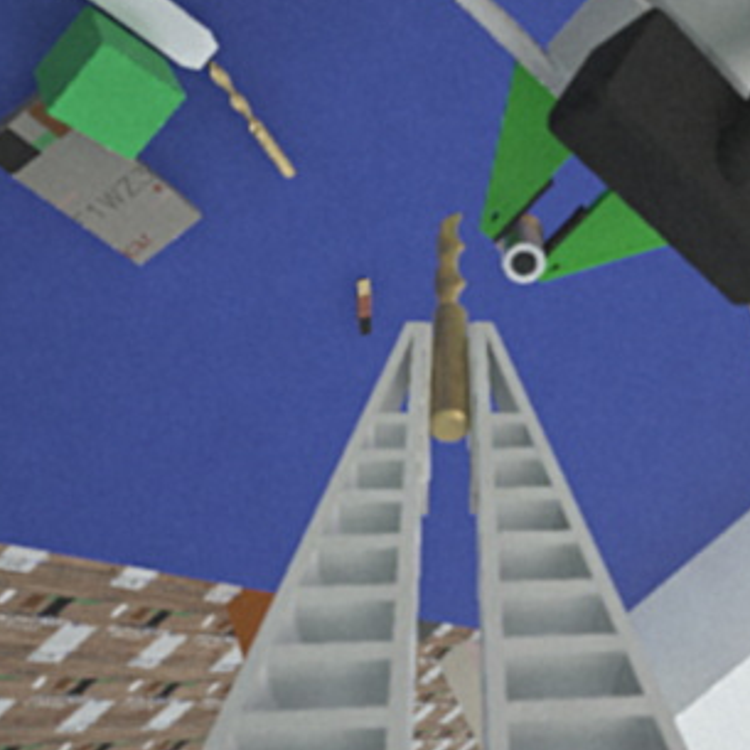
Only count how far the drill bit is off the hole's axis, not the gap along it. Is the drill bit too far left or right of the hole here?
left
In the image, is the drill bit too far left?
Yes
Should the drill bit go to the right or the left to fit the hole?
It should go to the right.
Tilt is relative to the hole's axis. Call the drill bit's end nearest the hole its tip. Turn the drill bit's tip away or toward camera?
away
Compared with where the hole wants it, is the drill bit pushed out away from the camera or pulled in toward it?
Pulled in
